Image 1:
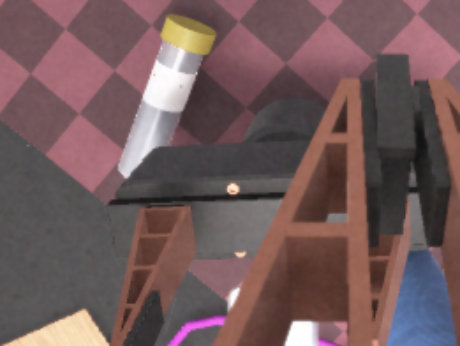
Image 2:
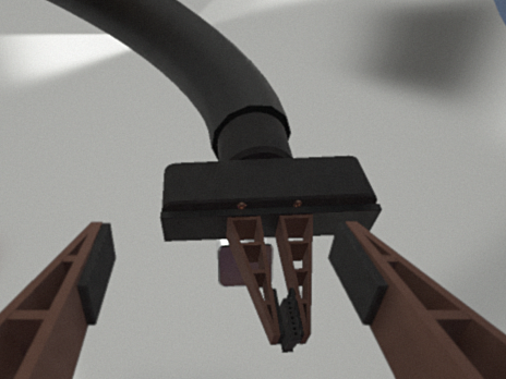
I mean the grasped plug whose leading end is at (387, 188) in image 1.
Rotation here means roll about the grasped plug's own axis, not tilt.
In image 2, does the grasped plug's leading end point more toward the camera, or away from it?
Toward
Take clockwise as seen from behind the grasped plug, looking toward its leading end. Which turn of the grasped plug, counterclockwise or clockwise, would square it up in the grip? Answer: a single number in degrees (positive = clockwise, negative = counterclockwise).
-2
